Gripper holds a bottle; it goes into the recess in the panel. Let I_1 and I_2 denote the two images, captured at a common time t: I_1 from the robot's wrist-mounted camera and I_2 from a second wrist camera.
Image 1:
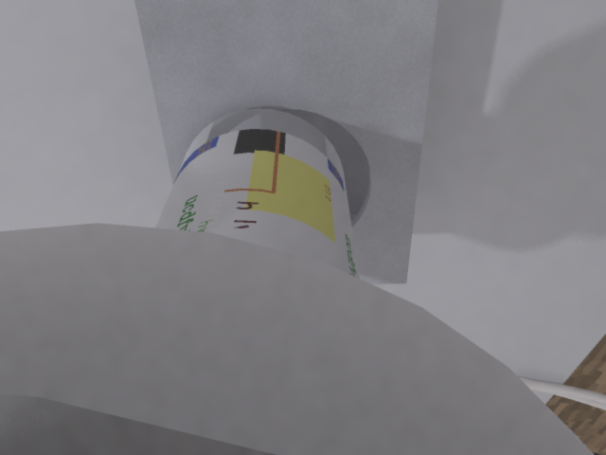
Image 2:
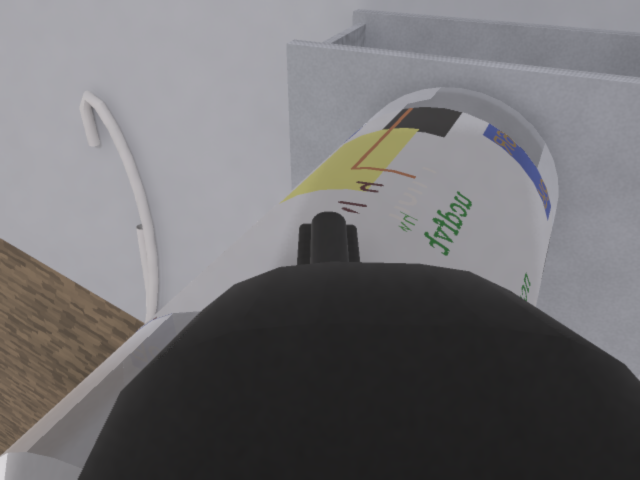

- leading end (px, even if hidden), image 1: [264, 182]
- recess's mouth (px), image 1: [290, 187]
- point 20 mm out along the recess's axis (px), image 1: [288, 218]
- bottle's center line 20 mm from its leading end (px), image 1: [260, 214]
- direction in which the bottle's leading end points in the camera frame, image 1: [-0.01, -0.58, 0.81]
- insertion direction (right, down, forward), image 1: [0.00, -0.56, 0.83]
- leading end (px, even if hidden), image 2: [447, 187]
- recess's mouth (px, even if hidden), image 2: [434, 210]
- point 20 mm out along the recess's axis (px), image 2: [414, 246]
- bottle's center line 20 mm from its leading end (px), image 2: [426, 222]
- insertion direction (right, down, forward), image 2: [0.41, -0.51, 0.75]
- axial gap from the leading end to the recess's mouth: 1.7 mm
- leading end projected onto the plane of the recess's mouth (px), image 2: [449, 184]
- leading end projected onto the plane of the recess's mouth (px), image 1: [264, 180]
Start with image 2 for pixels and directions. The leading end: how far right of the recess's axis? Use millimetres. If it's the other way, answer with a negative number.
0.3
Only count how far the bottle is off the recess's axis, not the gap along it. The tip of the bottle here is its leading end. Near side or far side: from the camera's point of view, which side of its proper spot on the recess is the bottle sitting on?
Near side
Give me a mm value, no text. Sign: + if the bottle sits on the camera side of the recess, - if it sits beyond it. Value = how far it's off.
9.5
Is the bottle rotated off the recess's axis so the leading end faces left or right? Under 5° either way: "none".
none
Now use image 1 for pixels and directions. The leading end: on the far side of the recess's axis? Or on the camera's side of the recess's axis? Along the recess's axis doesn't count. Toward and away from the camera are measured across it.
camera's side
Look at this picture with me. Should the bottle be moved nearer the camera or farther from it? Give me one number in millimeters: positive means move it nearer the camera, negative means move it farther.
-1.8 mm
